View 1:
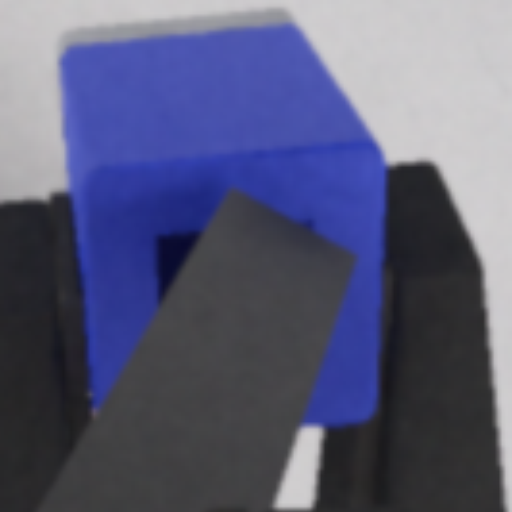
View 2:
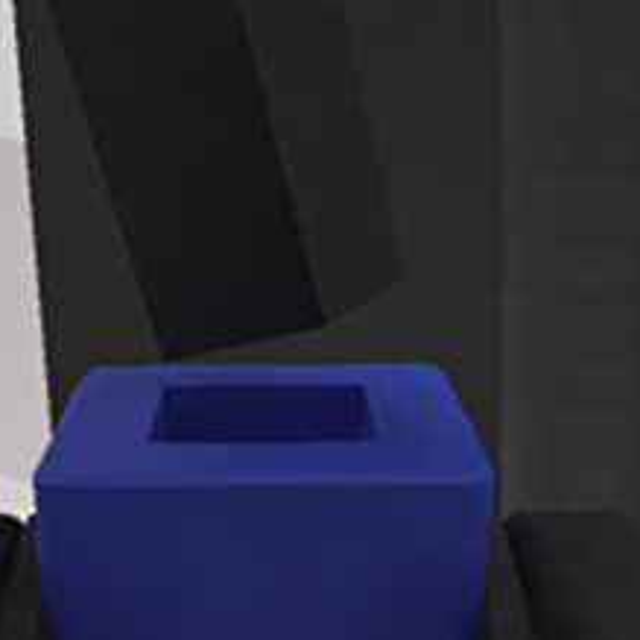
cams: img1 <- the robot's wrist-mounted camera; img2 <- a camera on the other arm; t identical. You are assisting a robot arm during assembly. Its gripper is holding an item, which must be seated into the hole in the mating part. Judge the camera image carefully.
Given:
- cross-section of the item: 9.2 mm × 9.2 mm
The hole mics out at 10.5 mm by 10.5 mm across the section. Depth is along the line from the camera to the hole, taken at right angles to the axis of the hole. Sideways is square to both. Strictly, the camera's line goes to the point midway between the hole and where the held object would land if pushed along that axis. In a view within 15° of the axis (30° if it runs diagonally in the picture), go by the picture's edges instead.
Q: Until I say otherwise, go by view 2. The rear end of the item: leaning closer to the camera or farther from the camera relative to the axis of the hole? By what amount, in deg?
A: Farther, 4°
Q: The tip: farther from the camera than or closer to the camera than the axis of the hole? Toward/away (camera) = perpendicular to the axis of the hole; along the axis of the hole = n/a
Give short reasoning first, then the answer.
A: View 2: tip at (286, 319), hole at (262, 411)
View 1: tip at (260, 282), hole at (235, 303)
Let g be the gap along the axis, d the offset away from view 2's camera, and s the offset to the right in view 2
s ≈ 1.2 mm
In view 2 it looks 4.4 mm out along the axis: 0.97 g + 0.26 d = 4.4
In view 1 it looks -0.6 mm out along the axis: 0.39 g - 0.88 d + 0.28 s = -0.6
Solving: g = 3.8 mm, d = 2.7 mm
Final answer: Farther
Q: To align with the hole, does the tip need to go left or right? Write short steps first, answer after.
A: Tip at (286, 319), hole at (262, 411)
Gap along the axis ≈ 3.8 mm
Pushed straight in, it lands at (286, 396)
Its miss has a component of 23.2 px right
Scale that way ≈ 20.03 px/mm
Offset = 23.2 / 20.03 = 1.2 mm
Final answer: Left
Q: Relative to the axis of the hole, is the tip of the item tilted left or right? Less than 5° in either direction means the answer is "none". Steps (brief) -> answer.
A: Tip at (286, 319)
10 mm back along its center line: (226, 103)
If it were straight, that would be at (287, 93)
The difference has a component of 61.9 px left
At about 21.75 px/mm, that's 61.9 / 21.75 = 2.8 mm
Its rear end leans asin(2.8 / 10) = 16° that way, so its tip points right
Final answer: Right
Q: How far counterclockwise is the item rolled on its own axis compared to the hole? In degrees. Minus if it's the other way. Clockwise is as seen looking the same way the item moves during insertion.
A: -29
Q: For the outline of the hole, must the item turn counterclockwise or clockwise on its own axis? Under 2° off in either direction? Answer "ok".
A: Counterclockwise
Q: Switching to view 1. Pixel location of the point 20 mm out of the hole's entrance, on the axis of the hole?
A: (279, 432)
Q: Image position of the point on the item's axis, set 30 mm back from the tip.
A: (172, 471)
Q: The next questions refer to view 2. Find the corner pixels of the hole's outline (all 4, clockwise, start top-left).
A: (163, 385), (362, 384), (378, 442), (146, 443)
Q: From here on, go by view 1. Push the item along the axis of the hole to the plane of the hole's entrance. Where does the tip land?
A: (252, 261)
